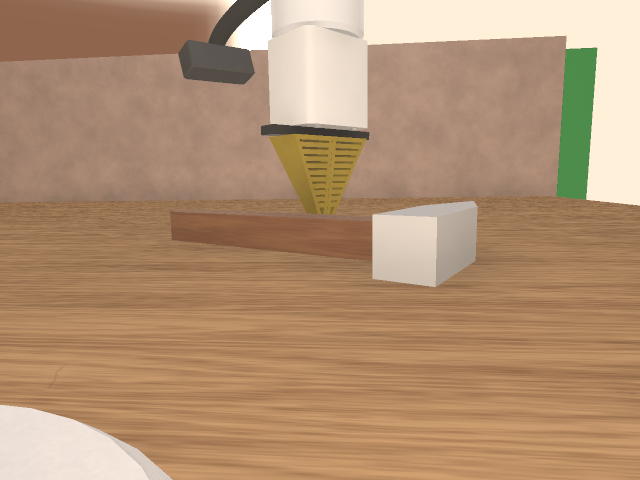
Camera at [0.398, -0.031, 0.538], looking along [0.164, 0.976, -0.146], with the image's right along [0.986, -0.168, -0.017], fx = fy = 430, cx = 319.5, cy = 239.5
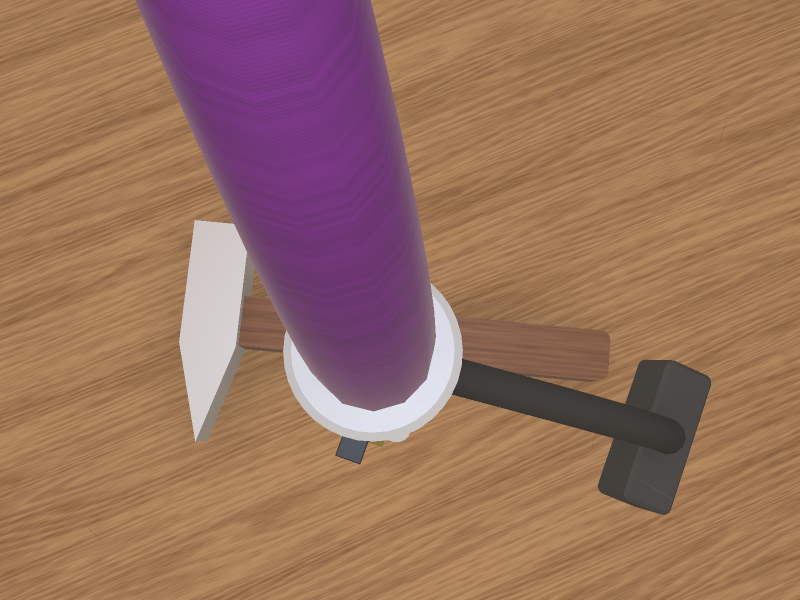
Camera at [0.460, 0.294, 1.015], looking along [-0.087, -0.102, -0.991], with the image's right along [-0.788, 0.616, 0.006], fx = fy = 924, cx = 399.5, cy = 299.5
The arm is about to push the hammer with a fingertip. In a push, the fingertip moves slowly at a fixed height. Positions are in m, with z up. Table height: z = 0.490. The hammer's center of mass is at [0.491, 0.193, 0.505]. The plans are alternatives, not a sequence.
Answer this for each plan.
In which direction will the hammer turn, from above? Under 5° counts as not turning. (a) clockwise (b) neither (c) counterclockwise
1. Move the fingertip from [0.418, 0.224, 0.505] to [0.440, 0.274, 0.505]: a
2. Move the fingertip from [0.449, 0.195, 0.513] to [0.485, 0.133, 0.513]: c
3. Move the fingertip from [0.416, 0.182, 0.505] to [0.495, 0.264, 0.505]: a
